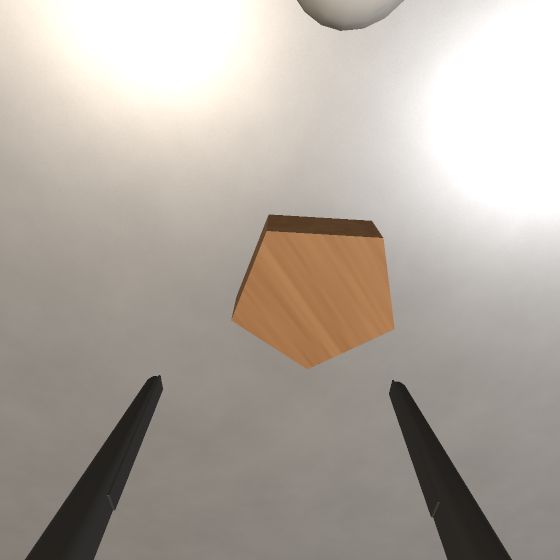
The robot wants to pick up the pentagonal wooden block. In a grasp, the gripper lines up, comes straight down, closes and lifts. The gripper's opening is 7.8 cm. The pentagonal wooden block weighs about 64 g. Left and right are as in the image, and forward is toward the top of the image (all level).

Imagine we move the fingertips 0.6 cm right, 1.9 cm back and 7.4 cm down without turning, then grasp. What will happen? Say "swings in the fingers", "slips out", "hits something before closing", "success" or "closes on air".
hits something before closing

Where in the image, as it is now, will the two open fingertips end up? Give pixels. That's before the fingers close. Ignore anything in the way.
(219, 307) and (360, 310)

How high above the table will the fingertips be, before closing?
0.7 cm
